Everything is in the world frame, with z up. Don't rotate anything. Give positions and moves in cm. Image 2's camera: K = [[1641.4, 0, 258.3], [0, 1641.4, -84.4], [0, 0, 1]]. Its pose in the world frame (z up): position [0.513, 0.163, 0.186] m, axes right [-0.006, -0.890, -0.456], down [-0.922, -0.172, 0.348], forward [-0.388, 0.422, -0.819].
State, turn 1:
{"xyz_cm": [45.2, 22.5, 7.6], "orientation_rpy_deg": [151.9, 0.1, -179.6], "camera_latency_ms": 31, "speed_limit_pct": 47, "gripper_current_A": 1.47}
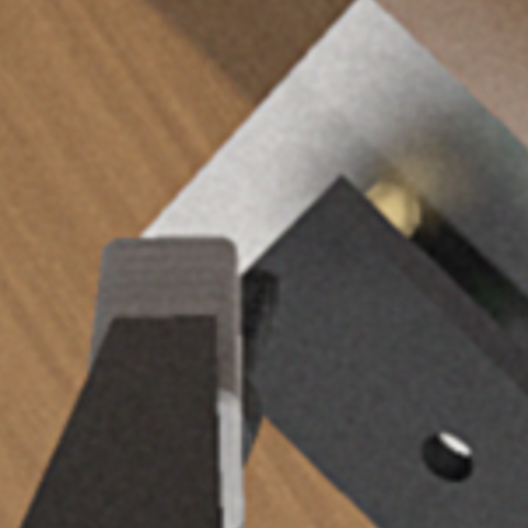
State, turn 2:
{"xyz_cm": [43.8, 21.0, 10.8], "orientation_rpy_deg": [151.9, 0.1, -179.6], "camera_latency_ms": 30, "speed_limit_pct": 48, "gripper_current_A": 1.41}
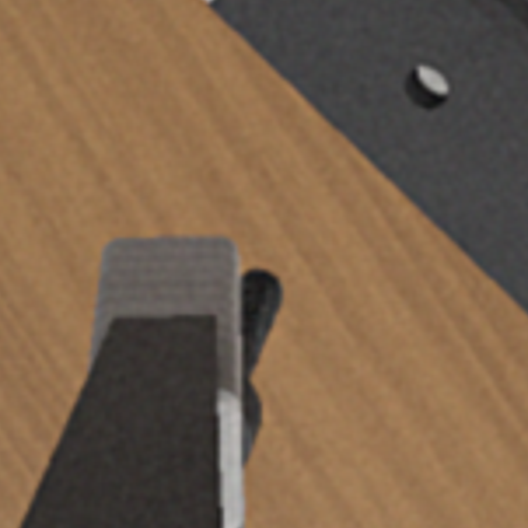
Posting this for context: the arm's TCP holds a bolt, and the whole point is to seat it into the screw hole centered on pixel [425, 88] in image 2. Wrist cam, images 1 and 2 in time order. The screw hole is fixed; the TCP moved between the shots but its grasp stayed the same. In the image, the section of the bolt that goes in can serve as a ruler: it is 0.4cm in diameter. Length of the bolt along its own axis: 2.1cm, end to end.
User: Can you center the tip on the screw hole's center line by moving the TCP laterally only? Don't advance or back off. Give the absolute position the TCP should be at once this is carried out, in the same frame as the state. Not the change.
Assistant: [43.8, 21.0, 10.8]

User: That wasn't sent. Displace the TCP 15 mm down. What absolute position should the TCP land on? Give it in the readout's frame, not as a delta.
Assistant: [43.8, 21.0, 9.3]

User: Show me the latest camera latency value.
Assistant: 30 ms
